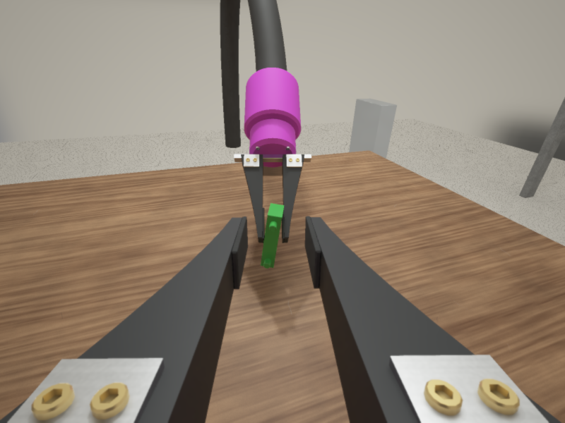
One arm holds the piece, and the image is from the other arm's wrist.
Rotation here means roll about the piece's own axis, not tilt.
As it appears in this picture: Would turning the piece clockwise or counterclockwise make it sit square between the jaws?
Counterclockwise
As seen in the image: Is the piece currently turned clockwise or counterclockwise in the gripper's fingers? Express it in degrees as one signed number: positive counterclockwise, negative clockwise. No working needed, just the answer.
-7.3
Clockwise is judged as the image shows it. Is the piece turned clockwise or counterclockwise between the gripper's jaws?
Clockwise
